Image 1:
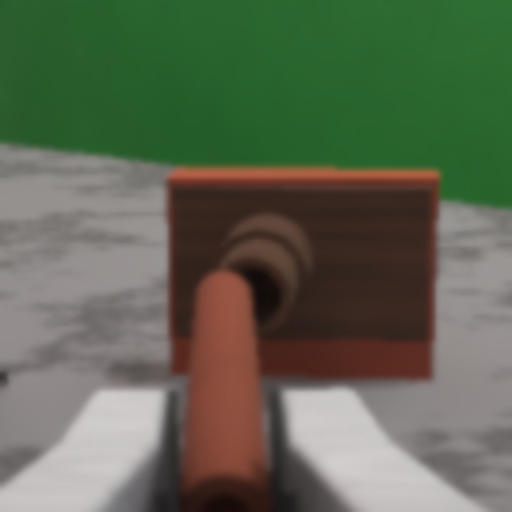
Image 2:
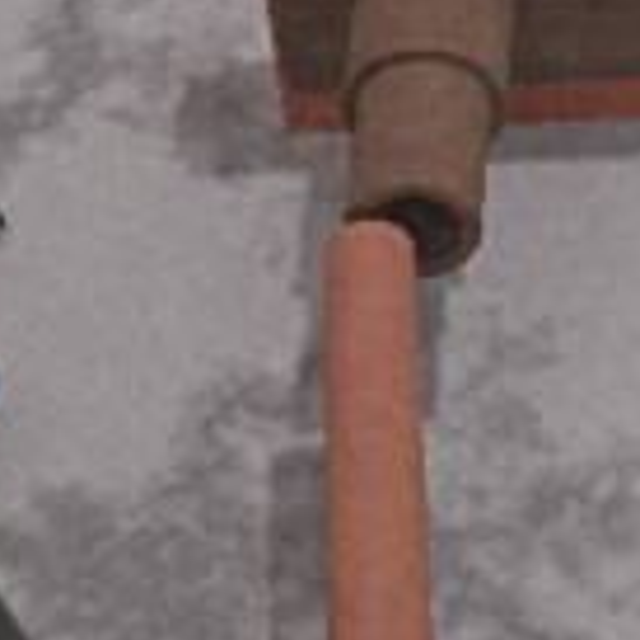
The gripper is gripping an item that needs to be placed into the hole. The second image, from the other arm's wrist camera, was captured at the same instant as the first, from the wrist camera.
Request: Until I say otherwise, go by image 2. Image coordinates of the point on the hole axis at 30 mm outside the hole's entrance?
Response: [394, 427]
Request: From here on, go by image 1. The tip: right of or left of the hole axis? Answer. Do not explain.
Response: Left
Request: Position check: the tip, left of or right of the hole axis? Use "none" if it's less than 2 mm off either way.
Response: Left
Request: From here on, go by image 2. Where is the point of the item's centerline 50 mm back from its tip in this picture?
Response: [379, 595]
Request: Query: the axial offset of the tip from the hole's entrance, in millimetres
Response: 3.5 mm
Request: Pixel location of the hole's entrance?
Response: [412, 233]
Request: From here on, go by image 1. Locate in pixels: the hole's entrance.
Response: [250, 297]
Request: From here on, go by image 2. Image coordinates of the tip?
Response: [368, 254]
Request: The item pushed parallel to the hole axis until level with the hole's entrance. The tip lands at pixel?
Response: [370, 233]
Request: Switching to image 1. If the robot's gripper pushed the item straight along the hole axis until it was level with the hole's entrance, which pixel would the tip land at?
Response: [225, 295]
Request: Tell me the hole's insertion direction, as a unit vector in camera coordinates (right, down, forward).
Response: [0.12, -0.26, 0.96]
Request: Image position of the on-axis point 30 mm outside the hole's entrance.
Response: [236, 329]
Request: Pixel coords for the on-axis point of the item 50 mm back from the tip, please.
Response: [223, 355]
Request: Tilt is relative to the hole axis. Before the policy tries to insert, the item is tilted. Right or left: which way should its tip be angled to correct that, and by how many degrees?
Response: Right, 6.0 degrees
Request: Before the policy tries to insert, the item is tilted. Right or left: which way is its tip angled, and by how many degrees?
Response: Left, 6.0 degrees
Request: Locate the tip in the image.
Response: [223, 298]
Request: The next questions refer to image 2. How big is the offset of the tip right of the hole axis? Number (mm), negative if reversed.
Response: -5.1
